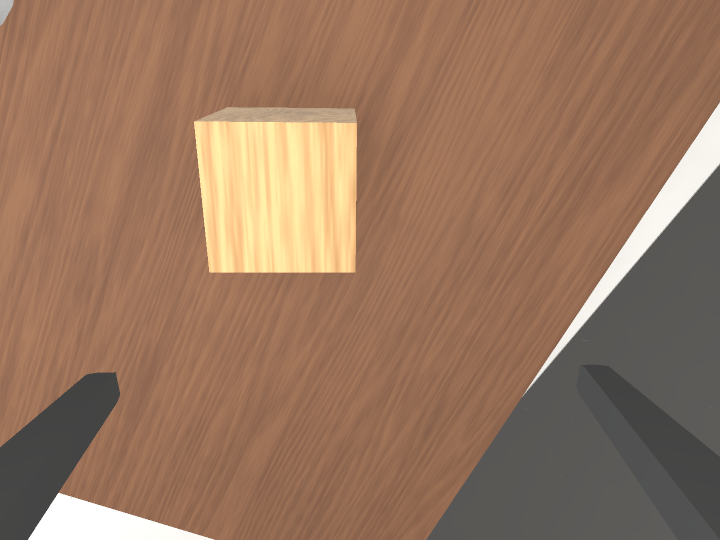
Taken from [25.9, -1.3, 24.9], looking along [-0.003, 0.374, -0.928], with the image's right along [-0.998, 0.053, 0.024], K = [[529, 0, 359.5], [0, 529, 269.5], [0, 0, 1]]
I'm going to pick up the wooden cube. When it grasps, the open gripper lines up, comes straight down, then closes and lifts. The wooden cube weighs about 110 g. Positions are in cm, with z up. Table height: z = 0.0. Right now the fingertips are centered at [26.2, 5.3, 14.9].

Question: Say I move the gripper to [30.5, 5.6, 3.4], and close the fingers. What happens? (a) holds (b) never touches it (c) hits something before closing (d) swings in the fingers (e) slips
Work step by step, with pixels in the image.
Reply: Open fingertips: [127, 240] and [368, 237]
Their height above the table: 3.4 cm
Way in: clear.
The fingers overlap it by 2.3 cm from their tips.
Width at the pads: 5.7 cm
Once gripped, the pads press on it about 5° from head-on.
Weight: about 110 g
Center of mass: [287, 184], 2.2 cm horizontally from the middle of where it's gripped
The pads can hold that.
Answer: a

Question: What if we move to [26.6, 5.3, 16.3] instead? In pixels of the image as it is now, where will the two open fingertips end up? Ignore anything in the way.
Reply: [70, 425] and [588, 416]

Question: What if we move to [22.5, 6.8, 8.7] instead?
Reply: [312, 309] and [609, 305]

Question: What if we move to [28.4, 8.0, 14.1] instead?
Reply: [69, 460] and [471, 452]

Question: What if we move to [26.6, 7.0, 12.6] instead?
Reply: [154, 389] and [526, 383]

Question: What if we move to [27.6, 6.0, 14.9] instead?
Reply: [64, 415] and [514, 407]
